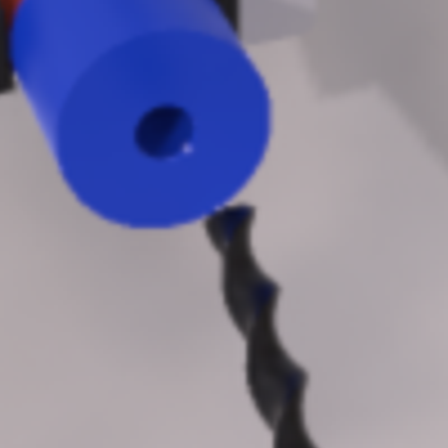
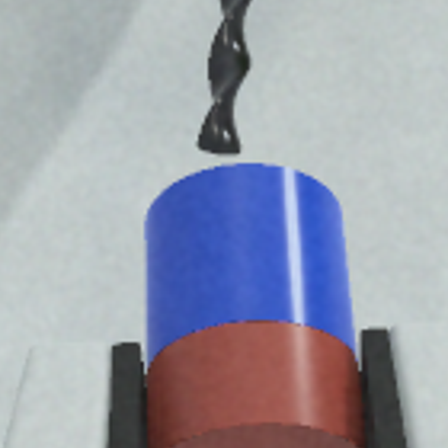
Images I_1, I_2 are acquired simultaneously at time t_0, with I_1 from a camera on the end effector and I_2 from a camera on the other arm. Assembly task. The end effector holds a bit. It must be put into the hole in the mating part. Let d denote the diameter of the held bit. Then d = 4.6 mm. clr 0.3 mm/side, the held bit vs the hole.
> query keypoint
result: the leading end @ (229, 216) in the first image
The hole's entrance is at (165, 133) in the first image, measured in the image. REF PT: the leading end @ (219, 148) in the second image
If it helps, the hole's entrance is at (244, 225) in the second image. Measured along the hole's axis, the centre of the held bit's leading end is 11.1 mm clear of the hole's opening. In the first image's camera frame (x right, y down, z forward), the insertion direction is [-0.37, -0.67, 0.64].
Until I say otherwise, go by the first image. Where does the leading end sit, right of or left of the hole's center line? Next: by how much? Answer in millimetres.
1.3 mm right
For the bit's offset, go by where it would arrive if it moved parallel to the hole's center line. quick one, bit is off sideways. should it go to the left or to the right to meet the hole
to the left
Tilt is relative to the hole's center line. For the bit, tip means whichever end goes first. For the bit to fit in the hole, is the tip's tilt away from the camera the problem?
Yes
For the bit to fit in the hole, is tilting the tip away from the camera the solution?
No
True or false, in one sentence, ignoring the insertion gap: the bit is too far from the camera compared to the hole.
True, it is too far from the camera.
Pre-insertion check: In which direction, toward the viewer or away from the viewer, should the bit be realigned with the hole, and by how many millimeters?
Toward the viewer, 2.4 mm
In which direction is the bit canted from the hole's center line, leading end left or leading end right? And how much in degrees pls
7° right
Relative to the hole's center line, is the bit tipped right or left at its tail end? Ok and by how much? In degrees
7° left
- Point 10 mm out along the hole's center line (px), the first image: (199, 195)
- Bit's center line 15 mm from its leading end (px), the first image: (260, 321)
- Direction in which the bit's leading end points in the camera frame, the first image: [-0.24, -0.68, 0.69]
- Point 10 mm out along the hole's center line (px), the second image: (239, 144)
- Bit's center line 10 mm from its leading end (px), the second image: (228, 72)
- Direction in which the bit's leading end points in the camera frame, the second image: [-0.08, 0.87, -0.49]
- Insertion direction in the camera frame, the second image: [0.06, 0.85, -0.52]
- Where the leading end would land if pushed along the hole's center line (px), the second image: (223, 238)
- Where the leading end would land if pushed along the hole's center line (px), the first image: (191, 147)
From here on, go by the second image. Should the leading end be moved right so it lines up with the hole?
Yes
